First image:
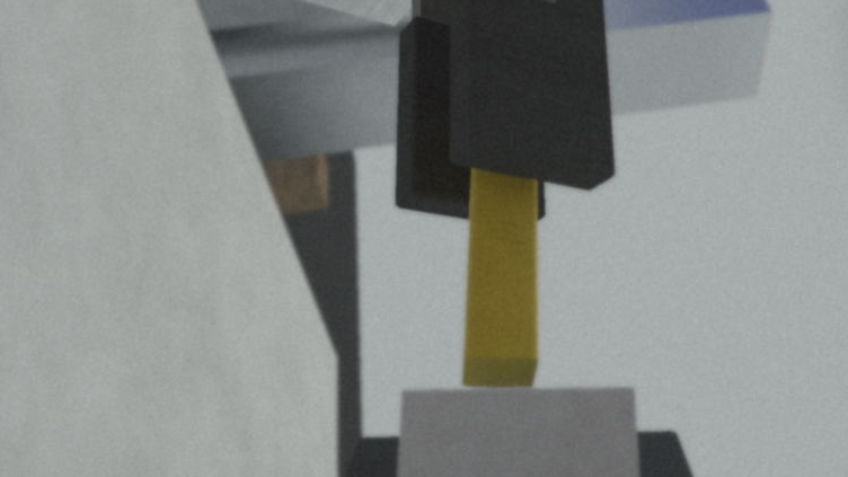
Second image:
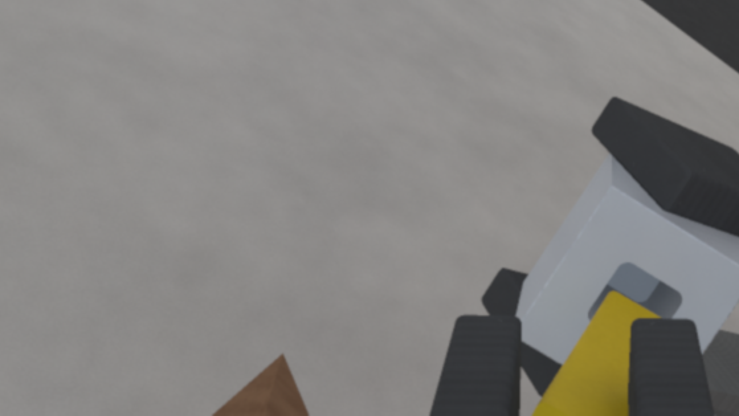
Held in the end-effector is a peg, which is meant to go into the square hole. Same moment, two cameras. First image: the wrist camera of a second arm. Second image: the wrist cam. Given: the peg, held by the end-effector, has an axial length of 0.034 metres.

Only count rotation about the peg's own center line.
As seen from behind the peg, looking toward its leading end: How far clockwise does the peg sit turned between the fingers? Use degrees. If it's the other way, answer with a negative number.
26.2
